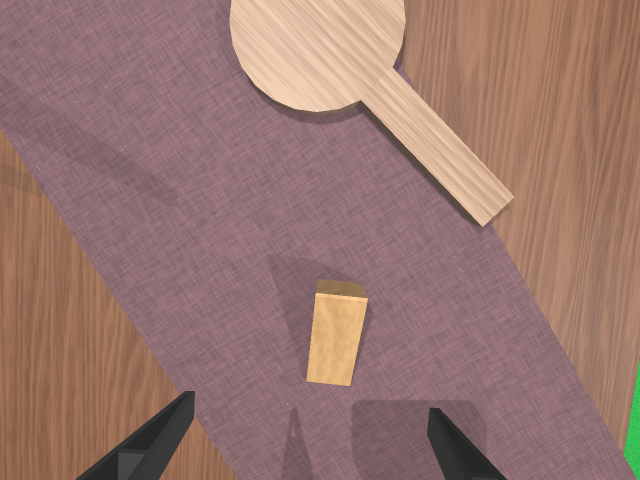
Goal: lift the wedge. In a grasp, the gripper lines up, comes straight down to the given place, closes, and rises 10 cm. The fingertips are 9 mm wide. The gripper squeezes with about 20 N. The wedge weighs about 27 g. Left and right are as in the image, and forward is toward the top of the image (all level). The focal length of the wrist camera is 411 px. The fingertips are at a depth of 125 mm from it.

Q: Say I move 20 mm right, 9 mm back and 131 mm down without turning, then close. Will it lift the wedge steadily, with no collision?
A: Yes.

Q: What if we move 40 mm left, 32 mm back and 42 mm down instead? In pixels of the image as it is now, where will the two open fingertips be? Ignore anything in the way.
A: [133, 425] and [304, 436]

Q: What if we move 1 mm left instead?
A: [190, 404] and [424, 420]
